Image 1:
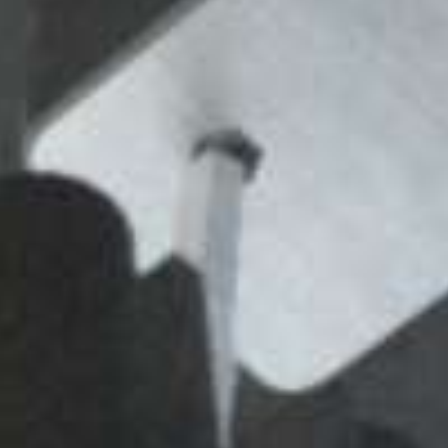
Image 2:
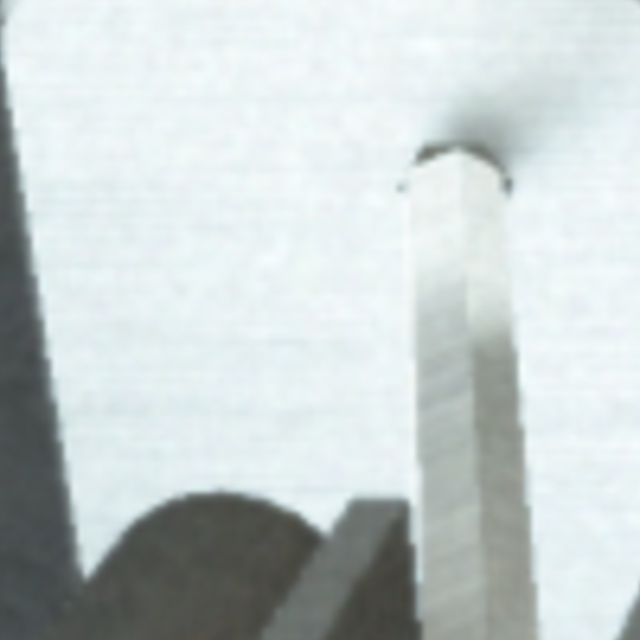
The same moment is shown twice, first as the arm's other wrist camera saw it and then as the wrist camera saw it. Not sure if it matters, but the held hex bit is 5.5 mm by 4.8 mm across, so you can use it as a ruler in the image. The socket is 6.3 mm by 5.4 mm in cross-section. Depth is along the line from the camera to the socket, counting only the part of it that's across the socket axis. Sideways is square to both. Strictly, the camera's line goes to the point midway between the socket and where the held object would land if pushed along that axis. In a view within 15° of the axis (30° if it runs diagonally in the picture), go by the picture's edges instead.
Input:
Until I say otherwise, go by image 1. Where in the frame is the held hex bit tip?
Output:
x=214, y=180
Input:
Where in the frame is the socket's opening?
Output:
x=225, y=159
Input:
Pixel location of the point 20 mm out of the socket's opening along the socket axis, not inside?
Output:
x=245, y=306
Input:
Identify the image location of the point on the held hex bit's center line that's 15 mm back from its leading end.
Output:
x=207, y=249
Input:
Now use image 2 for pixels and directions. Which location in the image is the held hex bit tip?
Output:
x=452, y=189
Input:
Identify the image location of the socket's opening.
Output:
x=457, y=186
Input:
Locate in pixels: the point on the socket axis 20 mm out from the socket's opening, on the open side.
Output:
x=365, y=388
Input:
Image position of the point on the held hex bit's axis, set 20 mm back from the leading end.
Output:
x=464, y=410
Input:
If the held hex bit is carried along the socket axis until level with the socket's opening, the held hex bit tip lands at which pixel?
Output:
x=461, y=169
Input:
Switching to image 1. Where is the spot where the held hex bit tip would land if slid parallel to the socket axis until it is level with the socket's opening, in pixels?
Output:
x=212, y=165
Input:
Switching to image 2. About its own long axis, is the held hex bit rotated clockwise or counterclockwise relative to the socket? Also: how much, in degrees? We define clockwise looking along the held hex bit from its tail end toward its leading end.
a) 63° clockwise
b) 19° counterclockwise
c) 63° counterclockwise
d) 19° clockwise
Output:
b
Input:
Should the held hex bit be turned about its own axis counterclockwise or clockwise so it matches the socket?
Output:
Clockwise
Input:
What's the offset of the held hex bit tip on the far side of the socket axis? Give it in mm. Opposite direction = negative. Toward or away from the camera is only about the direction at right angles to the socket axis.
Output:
-1.1
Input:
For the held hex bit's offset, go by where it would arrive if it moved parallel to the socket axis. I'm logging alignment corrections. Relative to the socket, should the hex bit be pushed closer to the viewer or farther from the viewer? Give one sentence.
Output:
It should be pushed farther from the viewer.
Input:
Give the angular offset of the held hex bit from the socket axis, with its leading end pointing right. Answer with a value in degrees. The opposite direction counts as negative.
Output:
-14
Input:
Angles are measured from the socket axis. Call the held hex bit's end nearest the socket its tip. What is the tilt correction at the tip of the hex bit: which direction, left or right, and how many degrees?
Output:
Right, 14°
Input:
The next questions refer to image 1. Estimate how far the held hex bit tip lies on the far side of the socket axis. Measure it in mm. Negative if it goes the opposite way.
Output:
0.3
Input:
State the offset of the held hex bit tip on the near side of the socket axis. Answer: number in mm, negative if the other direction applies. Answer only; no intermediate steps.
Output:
-0.3
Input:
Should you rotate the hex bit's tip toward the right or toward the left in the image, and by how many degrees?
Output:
Toward the left, 4°
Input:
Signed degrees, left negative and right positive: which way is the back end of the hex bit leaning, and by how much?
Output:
-4°
